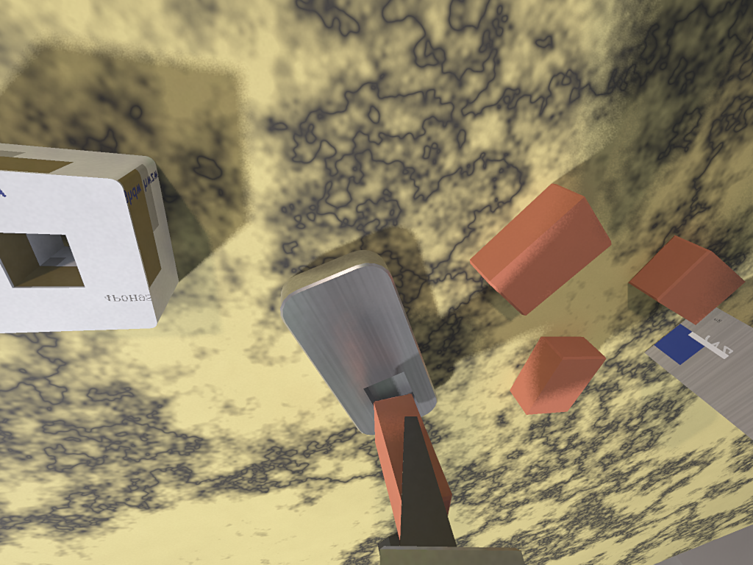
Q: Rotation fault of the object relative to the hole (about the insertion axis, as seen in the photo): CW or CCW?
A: CW

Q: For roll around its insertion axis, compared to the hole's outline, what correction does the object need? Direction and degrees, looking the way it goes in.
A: Counterclockwise 18°

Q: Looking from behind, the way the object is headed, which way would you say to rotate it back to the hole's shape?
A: Counterclockwise.

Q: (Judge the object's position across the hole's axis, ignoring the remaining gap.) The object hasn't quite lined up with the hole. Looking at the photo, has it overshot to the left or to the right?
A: It has overshot to the left.

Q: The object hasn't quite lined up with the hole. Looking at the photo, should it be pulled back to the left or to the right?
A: It should be pulled back to the right.
